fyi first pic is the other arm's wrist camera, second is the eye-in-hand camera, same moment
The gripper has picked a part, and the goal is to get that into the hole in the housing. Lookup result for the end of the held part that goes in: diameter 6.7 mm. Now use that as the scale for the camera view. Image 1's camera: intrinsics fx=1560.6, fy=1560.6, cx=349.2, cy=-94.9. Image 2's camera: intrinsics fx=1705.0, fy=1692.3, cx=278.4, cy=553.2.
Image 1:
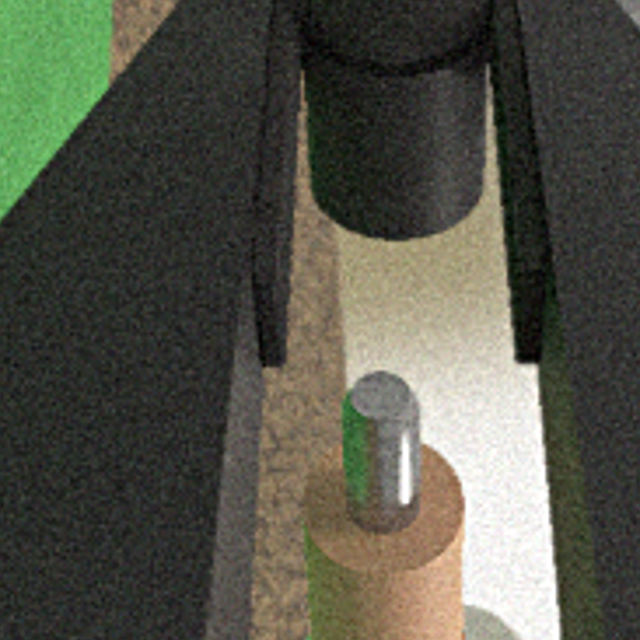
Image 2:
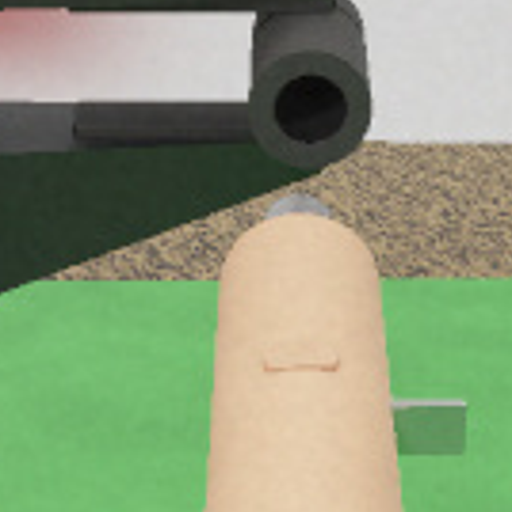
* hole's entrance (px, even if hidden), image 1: (397, 177)
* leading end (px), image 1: (380, 394)
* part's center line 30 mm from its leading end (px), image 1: (385, 606)
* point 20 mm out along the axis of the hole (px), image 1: (399, 356)
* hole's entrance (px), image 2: (310, 110)
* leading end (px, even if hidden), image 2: (298, 218)
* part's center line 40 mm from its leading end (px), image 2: (302, 443)
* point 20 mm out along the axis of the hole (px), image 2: (312, 189)
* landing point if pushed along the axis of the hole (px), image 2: (296, 125)
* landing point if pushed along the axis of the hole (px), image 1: (375, 190)
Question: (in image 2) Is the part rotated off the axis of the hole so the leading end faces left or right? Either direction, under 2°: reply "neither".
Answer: neither
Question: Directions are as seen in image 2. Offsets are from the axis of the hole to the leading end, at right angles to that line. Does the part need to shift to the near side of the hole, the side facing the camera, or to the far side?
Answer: near
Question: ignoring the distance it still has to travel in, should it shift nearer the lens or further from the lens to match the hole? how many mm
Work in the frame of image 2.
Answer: nearer the lens, 1.6 mm
